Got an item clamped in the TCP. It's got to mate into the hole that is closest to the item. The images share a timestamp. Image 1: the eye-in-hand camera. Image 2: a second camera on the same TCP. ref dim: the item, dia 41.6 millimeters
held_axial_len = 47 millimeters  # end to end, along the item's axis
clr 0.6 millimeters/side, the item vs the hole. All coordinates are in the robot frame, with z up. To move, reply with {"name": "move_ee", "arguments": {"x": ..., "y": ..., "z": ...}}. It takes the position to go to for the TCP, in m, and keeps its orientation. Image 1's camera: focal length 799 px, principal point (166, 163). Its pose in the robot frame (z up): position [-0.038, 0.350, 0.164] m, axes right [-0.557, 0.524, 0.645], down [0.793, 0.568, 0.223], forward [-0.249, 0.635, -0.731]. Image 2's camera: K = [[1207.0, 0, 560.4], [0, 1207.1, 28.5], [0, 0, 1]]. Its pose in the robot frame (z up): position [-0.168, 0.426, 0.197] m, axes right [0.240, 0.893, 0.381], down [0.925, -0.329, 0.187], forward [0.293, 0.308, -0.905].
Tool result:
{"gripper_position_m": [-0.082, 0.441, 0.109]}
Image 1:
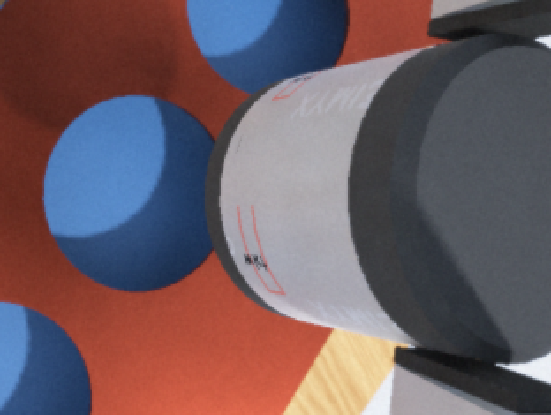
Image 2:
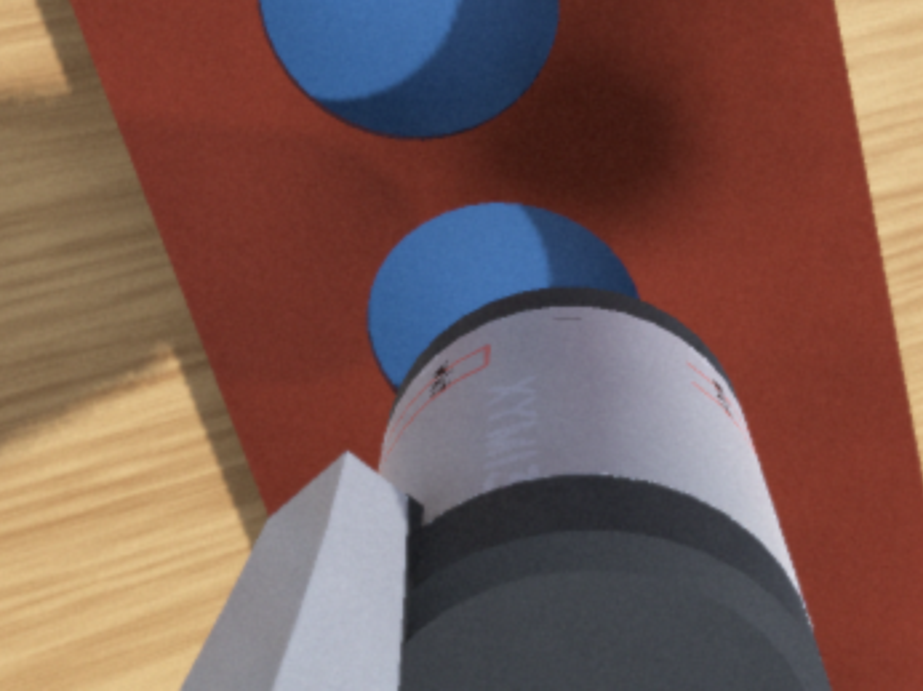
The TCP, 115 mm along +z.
{"name": "move_ee", "arguments": {"x": -0.082, "y": 0.441, "z": 0.224}}
